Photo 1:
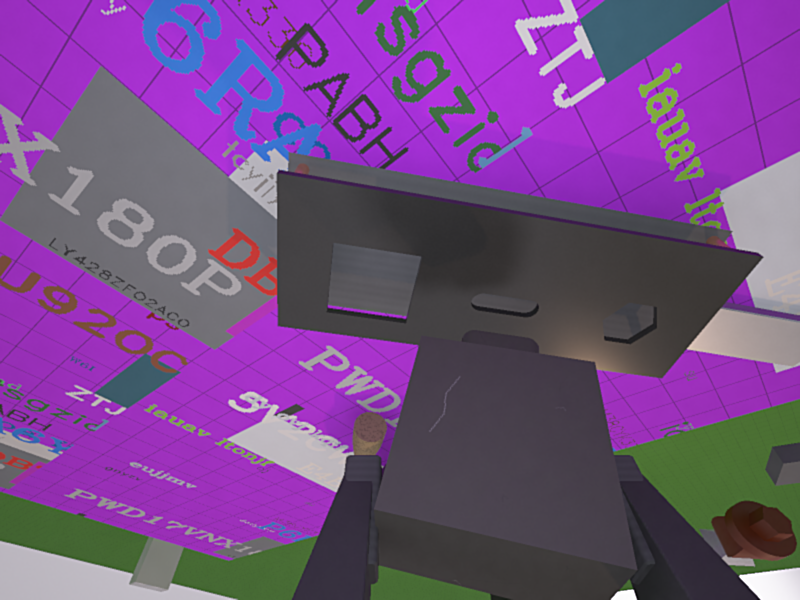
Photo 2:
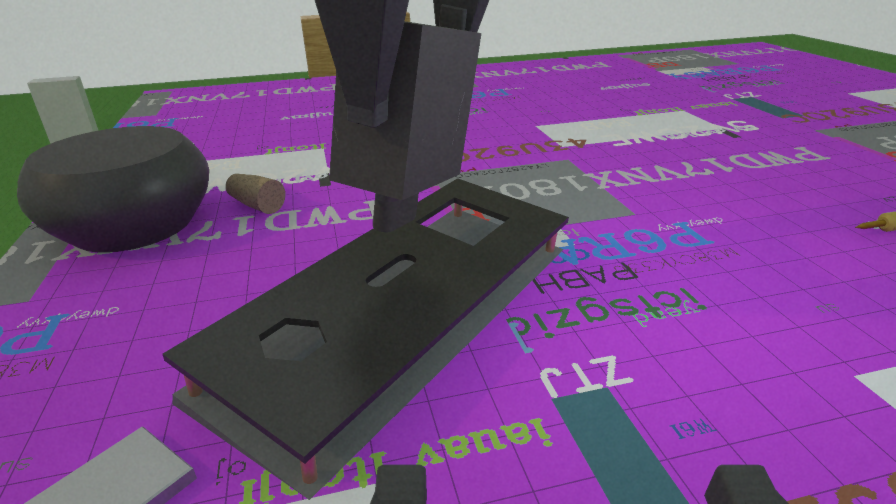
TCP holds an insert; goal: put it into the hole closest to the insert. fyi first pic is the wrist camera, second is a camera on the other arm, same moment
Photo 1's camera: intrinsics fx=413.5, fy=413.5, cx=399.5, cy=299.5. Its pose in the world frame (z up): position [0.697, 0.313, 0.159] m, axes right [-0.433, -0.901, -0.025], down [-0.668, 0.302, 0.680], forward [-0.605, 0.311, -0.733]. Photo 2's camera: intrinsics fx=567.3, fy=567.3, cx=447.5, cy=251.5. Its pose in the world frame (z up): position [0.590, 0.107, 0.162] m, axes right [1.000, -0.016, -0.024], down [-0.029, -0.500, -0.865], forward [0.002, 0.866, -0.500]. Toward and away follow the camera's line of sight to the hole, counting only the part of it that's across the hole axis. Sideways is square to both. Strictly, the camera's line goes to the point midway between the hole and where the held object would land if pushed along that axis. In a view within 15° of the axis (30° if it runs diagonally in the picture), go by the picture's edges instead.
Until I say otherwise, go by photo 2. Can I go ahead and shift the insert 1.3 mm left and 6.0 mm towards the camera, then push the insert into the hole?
Not yet. Tilt the insert's tail end 6° left and 11° towards the camera, pivoting on its tip. Twist it 10° clockwise, as seen from its tail end. Then make that move, and guide it straight in.
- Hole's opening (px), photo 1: (505, 305)
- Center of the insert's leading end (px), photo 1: (500, 341)
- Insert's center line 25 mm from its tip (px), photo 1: (497, 388)
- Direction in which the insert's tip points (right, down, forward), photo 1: [0.22, -0.59, 0.77]
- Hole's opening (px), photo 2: (391, 269)
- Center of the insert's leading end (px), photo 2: (394, 222)
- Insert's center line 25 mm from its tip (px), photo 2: (400, 168)
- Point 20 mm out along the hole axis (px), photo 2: (391, 232)
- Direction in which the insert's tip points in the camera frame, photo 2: [-0.14, 0.92, 0.37]
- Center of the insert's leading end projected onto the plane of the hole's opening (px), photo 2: (394, 262)
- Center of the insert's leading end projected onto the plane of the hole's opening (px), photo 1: (491, 308)
